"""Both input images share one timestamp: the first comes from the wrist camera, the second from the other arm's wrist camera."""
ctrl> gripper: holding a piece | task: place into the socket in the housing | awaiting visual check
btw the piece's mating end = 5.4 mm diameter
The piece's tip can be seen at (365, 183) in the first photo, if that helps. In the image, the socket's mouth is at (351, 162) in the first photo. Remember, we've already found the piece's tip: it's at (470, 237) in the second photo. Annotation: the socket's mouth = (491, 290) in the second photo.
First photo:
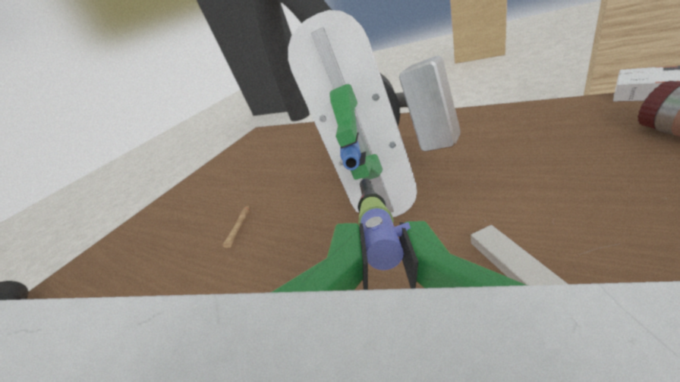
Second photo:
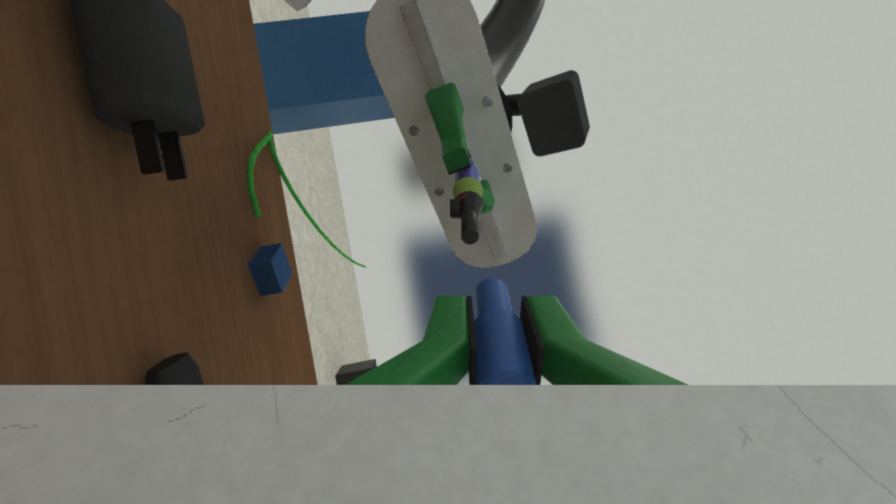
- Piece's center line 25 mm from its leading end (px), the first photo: (372, 209)
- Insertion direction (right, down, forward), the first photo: [0.00, -0.41, 0.91]
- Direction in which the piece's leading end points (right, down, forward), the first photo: [-0.02, -0.39, 0.92]
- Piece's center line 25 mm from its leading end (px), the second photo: (468, 201)
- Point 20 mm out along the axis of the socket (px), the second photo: (485, 250)
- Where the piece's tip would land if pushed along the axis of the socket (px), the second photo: (473, 276)
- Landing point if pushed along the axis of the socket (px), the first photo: (362, 167)

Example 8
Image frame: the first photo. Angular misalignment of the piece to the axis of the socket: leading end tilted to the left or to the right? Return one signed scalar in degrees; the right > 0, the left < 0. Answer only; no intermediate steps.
-1

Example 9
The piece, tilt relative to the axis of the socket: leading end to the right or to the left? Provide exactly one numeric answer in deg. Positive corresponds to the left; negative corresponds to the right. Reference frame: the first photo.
1

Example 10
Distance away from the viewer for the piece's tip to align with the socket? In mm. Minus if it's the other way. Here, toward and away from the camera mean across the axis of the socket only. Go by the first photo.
-3.5

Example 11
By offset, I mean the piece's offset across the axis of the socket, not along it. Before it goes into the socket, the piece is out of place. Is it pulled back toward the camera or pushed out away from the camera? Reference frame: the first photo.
Pushed out

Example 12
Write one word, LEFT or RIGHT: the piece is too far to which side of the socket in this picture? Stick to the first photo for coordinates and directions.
RIGHT

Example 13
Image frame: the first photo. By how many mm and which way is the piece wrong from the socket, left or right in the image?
5.3 mm right

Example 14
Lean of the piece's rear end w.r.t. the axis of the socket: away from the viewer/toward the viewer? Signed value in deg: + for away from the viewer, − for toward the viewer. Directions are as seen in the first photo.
-1

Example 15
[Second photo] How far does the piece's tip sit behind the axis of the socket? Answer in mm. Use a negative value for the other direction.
-4.9

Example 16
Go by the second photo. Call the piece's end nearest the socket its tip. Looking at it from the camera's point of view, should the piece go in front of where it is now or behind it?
behind

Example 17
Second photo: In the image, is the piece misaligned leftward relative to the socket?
Yes

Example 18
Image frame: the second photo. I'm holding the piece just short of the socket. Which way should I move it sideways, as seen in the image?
Right.

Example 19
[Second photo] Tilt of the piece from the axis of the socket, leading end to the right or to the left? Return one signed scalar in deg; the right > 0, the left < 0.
-1

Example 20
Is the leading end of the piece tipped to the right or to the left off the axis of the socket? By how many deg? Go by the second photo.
1° left
